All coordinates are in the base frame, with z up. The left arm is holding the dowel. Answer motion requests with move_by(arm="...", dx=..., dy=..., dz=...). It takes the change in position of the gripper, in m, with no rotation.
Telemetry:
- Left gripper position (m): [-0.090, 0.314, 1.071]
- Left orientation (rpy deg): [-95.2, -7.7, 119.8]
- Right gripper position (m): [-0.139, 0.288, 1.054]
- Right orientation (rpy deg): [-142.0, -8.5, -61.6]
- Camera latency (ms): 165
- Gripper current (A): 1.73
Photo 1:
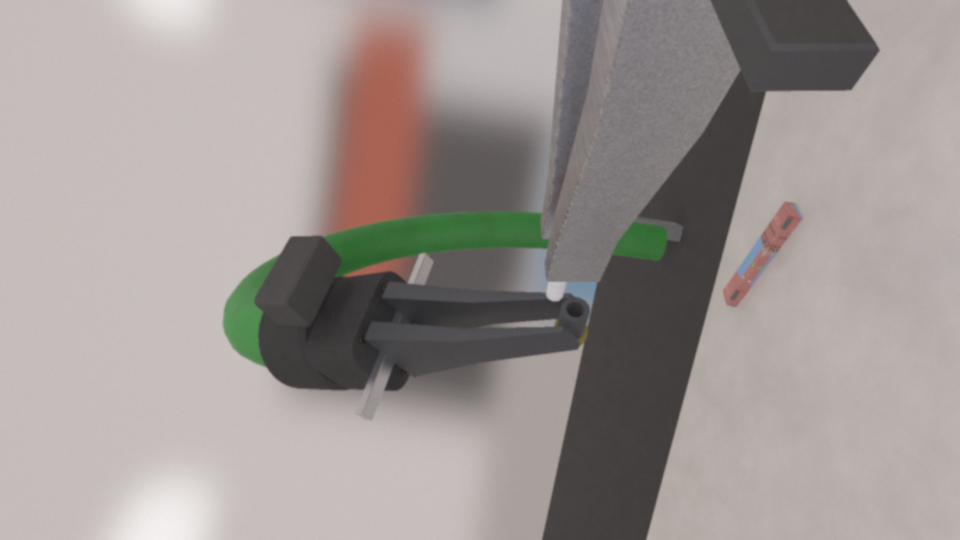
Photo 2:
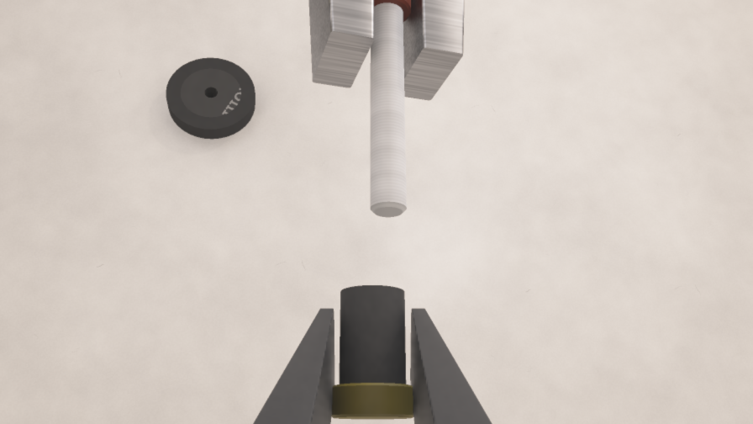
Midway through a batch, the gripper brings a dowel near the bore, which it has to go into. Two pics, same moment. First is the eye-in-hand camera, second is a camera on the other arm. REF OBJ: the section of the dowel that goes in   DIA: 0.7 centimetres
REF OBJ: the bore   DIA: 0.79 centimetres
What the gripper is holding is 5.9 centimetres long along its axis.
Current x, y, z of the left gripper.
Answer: [-0.090, 0.314, 1.071]
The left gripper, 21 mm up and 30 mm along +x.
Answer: move_by(arm="left", dx=0.030, dy=0.000, dz=0.021)
